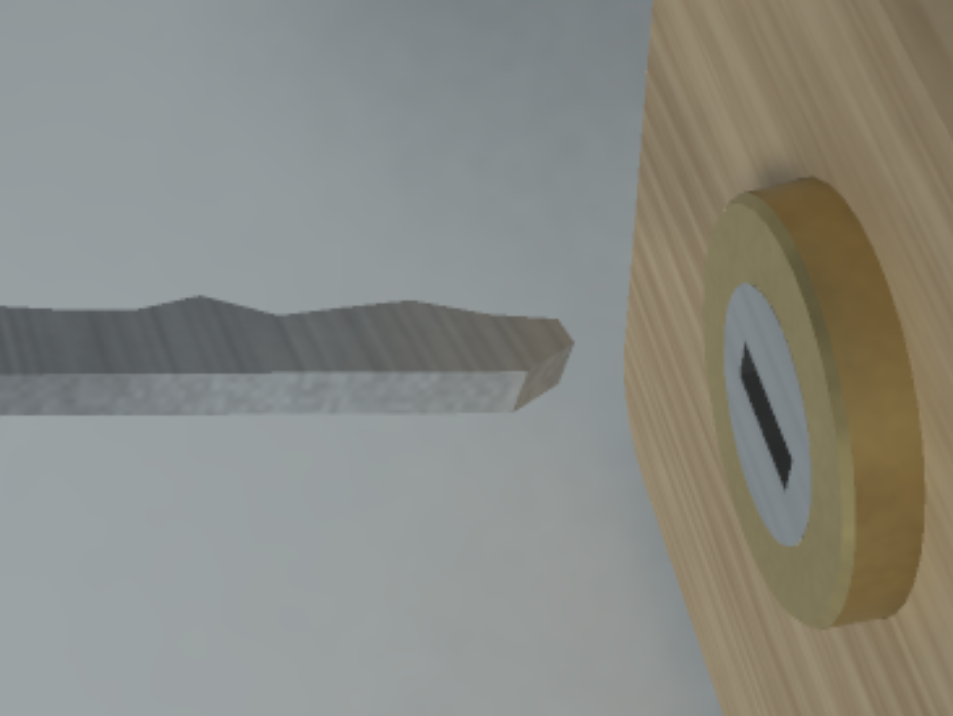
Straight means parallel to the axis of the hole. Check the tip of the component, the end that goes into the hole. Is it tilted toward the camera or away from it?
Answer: Away from it
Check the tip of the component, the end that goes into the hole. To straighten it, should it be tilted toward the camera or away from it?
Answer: Toward the camera
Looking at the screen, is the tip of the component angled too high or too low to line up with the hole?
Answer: Too low
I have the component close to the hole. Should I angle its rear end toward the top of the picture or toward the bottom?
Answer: Bottom
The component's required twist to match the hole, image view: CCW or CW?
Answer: CW
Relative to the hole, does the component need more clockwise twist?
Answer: Yes.
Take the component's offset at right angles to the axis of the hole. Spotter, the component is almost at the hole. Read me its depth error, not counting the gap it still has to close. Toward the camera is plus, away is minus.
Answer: +7 mm
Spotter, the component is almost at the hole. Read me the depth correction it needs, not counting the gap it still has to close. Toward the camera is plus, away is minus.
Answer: -7 mm
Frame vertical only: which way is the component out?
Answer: Toward the top
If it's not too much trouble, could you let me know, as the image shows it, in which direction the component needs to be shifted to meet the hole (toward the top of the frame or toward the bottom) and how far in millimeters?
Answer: Toward the bottom of the frame, 5 mm
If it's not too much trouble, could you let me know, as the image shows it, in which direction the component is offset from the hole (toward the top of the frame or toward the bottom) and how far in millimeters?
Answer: Toward the top of the frame, 5 mm
